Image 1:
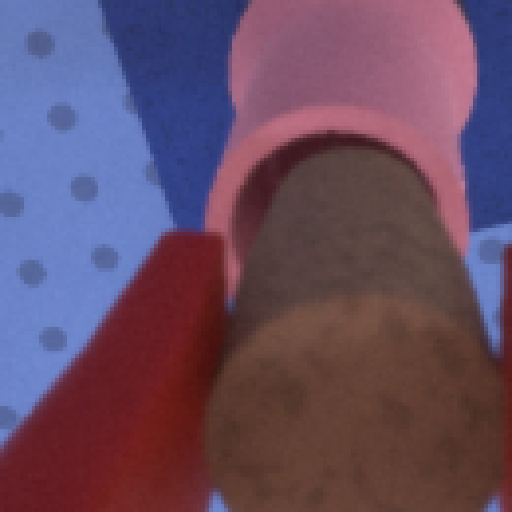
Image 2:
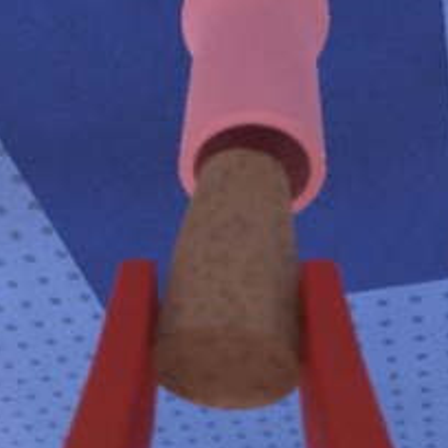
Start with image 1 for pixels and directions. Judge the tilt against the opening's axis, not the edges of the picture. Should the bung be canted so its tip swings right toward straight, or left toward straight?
Right
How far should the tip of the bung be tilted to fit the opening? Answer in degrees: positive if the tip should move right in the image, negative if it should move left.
+2°
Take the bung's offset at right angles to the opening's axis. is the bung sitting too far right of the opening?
yes
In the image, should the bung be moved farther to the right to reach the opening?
No
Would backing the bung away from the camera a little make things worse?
No
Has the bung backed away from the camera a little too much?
No
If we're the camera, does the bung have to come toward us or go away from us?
away from us
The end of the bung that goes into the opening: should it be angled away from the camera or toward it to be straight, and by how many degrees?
Toward the camera, 2°
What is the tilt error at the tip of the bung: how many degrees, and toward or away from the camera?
2° away from the camera
